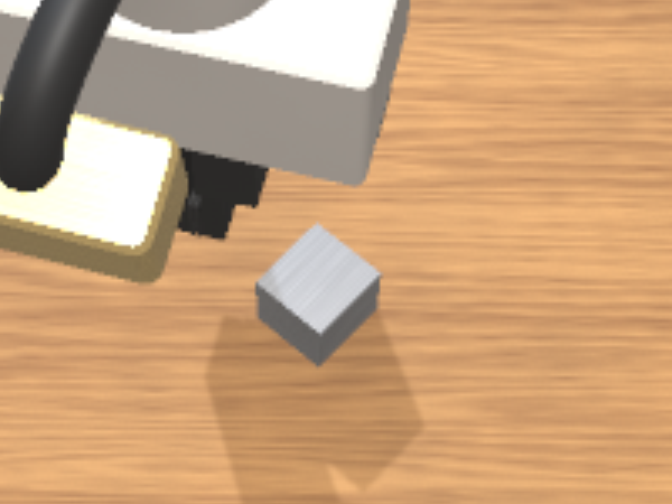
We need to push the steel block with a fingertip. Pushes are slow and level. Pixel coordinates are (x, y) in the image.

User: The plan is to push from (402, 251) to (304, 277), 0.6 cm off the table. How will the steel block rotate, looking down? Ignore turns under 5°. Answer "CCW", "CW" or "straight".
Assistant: CCW
